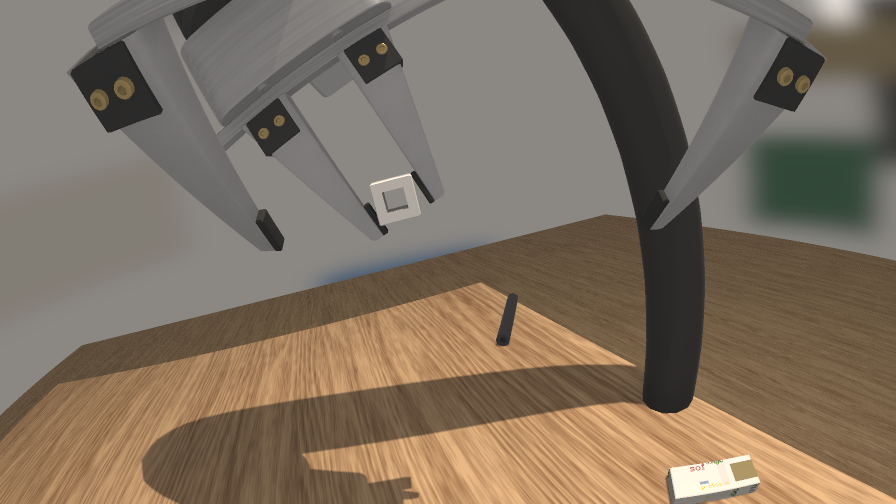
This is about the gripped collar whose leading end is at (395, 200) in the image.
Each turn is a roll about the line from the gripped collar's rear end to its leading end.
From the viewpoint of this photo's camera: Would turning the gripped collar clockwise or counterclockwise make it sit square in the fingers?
Counterclockwise
